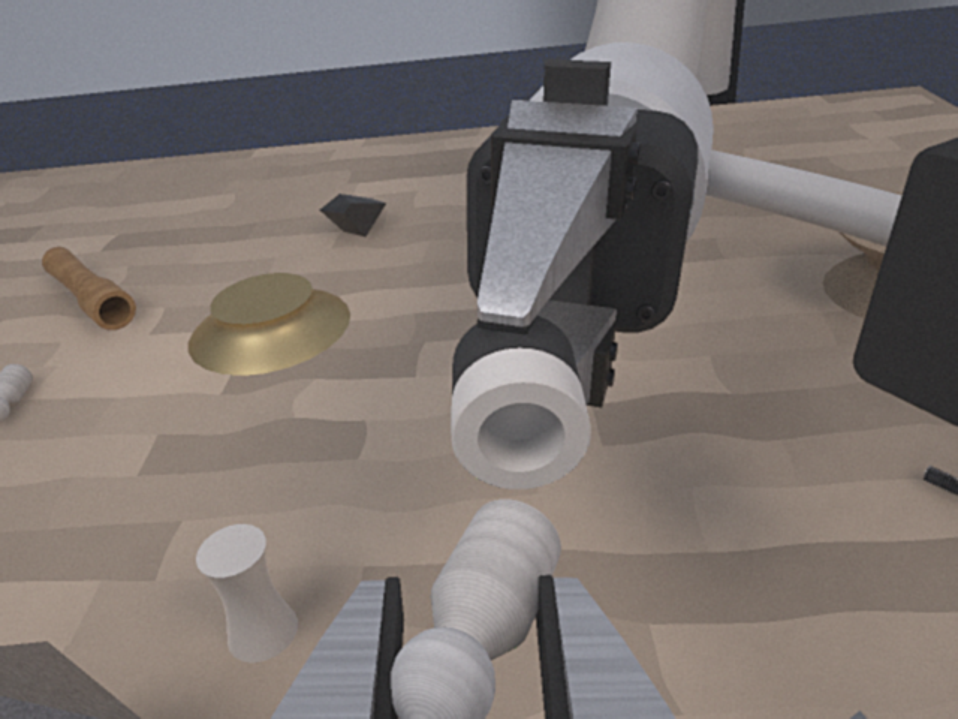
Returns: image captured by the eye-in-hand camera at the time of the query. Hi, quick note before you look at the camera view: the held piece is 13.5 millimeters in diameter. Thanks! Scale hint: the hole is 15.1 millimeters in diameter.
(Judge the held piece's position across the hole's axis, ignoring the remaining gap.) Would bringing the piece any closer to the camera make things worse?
Yes

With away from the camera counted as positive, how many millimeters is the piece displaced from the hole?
-1.9 mm

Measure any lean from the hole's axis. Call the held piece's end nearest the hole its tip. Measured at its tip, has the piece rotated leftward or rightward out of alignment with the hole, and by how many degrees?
Rightward, 21°

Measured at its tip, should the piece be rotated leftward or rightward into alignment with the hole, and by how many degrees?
Leftward, 21°

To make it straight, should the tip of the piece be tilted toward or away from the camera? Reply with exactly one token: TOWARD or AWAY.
TOWARD

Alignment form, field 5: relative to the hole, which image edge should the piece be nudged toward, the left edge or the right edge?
Right edge

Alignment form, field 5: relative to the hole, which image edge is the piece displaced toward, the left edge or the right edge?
Left edge
